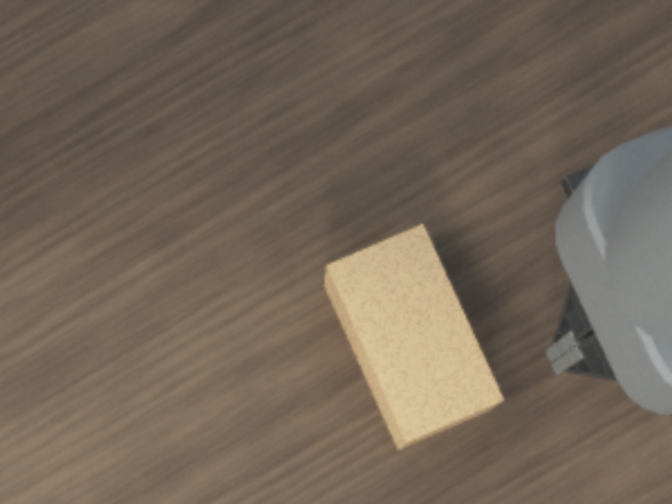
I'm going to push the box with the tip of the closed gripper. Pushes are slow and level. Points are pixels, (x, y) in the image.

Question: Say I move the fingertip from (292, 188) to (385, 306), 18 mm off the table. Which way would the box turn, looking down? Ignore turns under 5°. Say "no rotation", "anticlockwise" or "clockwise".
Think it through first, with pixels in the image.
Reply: In the image, it goes mostly down.
The center of mass is at (410, 340).
The push's line passes through the center of mass.
Pushing down, through the center of mass, slides it with almost no turn.
Answer: no rotation
